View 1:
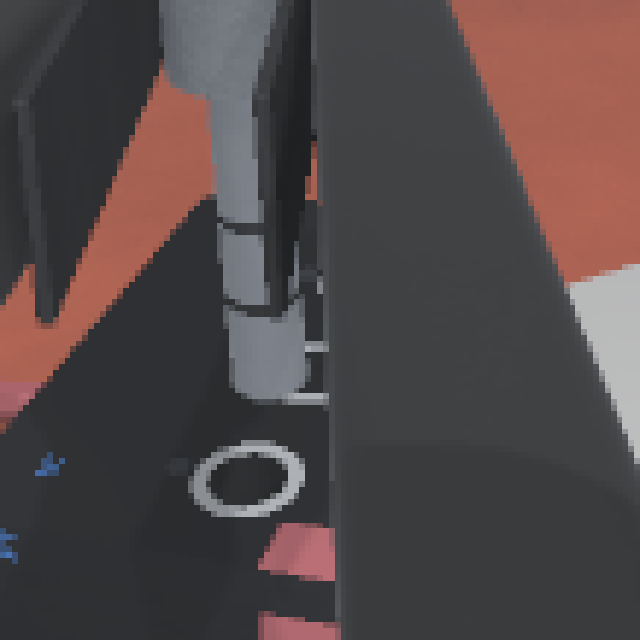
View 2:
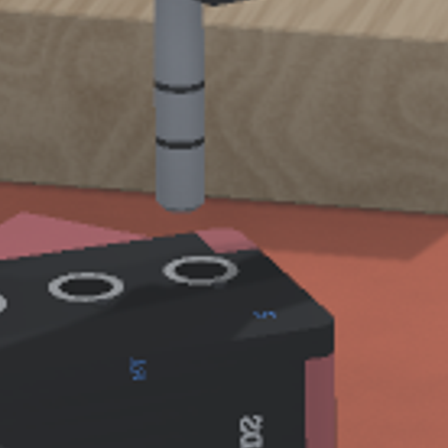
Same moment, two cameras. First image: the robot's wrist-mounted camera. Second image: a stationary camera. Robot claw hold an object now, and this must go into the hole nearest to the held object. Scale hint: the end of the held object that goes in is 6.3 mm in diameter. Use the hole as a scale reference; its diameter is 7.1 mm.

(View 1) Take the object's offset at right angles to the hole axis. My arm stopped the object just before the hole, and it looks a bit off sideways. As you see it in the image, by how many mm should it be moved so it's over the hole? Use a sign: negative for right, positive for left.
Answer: +3 mm
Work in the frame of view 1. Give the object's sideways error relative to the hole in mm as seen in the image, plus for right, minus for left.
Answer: +3 mm
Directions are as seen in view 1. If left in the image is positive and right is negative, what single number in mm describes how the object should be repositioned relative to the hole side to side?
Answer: +3 mm
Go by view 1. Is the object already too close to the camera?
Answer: No
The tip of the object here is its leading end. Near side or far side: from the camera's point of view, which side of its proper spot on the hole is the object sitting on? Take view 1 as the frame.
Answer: Far side
